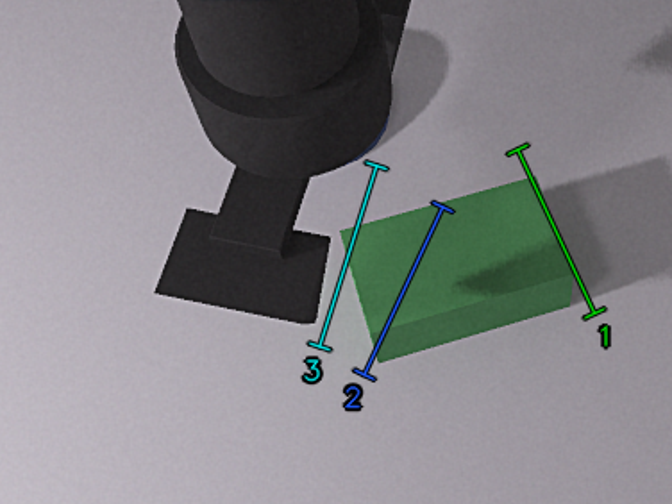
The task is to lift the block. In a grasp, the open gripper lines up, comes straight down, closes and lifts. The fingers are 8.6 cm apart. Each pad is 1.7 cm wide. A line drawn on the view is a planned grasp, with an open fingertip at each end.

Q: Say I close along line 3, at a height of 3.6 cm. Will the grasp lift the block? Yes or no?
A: No
